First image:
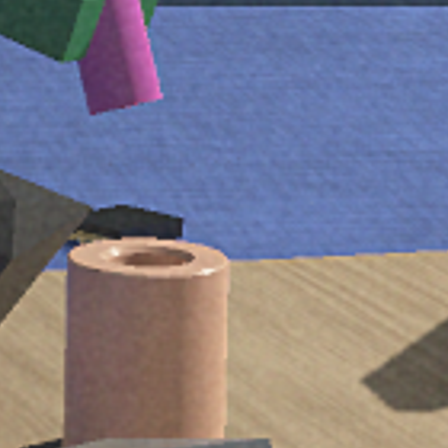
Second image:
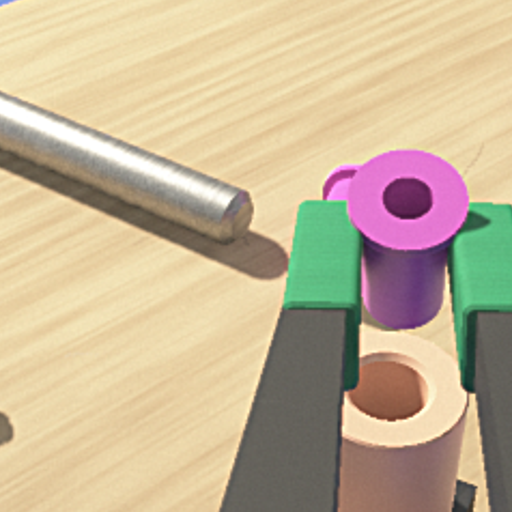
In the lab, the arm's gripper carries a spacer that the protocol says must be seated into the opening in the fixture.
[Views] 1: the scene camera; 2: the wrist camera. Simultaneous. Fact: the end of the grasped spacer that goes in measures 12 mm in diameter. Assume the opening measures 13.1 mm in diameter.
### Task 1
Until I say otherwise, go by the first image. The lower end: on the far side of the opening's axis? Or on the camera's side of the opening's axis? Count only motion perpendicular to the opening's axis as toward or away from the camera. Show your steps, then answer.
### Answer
The first image: lower end at (125, 107), opening at (147, 256)
The second image: lower end at (403, 293), opening at (389, 385)
Let g be the gap along the axis, d the offset away from the first image's camera, and s the offset to the right in the first image
s ≈ -4.0 mm
In the first image it looks 23.3 mm out along the axis: 0.97 g + 0.22 d = 23.3
In the second image it looks 0.6 mm across the axis (right is positive): -0.87 d - 0.49 s = 0.6
Solving: g = 23.7 mm, d = 1.6 mm
Answer: Far side
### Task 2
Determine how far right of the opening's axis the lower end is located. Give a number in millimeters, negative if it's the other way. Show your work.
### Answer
Lower end at (125, 107), opening at (147, 256)
Gap along the axis ≈ 23.6 mm
Pushed straight in, it lands at (122, 253)
Its miss has a component of 25.4 px left
Scale that way ≈ 6.27 px/mm
Offset = 25.4 / 6.27 = 4.1 mm
Answer: -4.1
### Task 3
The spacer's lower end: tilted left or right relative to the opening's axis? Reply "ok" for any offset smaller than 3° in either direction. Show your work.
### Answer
Lower end at (125, 107)
10 mm back along its center line: (111, 45)
If it were straight, that would be at (127, 44)
The difference has a component of 15.9 px left
At about 6.26 px/mm, that's 15.9 / 6.26 = 2.5 mm
Its rear end leans asin(2.5 / 10) = 14° that way, so its lower end points right
Answer: Right
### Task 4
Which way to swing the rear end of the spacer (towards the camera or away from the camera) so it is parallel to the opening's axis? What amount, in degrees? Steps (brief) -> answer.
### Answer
If it were straight, the spacer would be seen about 80° from end-on
It's seen about 91° from end-on
Its rear end leans 91 - 80 = 11° away from the camera, so its lower end points towards the camera
Answer: Towards, 11°
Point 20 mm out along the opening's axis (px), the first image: (150, 131)
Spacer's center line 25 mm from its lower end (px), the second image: (407, 198)
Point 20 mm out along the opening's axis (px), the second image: (399, 291)
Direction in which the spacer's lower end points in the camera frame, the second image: [0.01, 0.62, 0.79]
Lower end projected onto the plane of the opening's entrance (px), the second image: (390, 406)
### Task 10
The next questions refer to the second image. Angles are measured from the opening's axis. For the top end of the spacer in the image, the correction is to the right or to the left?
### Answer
right
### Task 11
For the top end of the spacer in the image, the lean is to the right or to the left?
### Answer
left
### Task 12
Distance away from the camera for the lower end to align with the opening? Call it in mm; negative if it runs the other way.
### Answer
4.3
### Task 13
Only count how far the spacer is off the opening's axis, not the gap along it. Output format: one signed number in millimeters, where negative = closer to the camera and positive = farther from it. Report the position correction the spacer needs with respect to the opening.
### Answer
4.3
